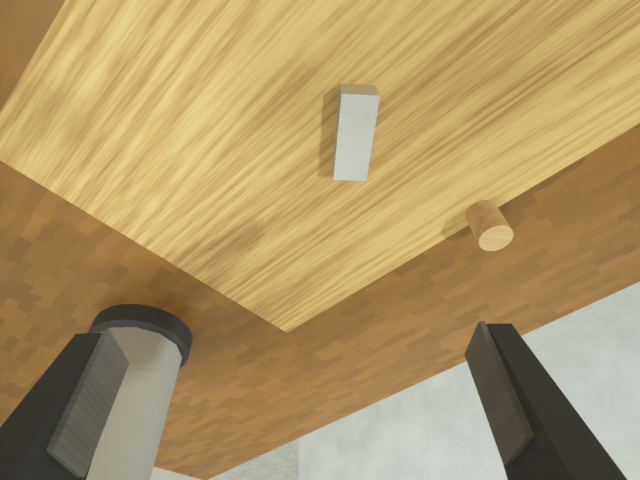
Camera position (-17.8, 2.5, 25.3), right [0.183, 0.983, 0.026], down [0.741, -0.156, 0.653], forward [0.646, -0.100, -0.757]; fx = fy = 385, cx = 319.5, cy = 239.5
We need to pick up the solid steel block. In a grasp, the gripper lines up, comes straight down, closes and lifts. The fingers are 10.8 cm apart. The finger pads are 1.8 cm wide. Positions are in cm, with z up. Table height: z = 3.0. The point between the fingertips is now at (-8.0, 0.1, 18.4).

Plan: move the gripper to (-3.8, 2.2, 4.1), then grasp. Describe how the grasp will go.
A finger catches its edge, and pushes it aside.

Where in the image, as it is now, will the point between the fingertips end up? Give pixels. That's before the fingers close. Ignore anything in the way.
(346, 187)
